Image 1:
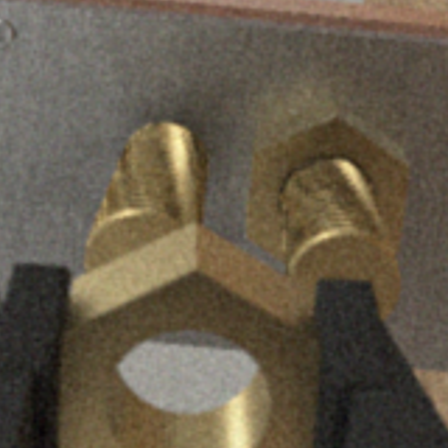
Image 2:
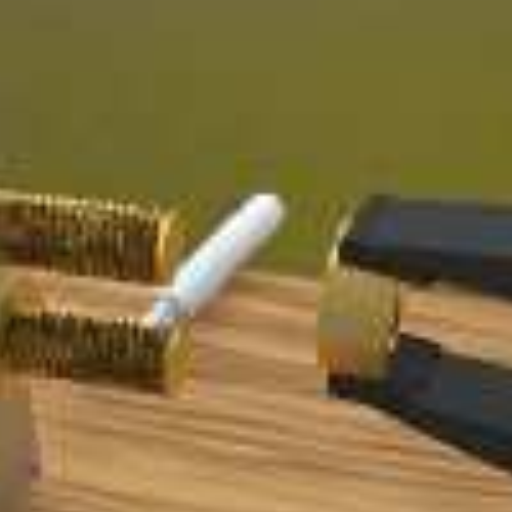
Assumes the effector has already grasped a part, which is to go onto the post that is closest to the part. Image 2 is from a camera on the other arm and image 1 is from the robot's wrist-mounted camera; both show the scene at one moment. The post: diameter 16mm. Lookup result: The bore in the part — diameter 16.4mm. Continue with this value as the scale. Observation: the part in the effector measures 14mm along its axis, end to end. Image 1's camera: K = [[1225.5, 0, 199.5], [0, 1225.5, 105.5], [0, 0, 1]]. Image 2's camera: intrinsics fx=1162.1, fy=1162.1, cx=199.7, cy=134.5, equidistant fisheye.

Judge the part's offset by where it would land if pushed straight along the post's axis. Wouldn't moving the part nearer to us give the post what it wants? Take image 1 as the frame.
No

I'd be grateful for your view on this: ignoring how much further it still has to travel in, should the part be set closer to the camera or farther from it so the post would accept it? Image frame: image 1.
farther

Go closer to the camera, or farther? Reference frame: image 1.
Farther.

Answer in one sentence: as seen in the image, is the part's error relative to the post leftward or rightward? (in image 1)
Its error is rightward.

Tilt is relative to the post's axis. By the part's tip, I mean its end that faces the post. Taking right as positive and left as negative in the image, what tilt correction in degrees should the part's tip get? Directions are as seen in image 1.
3°
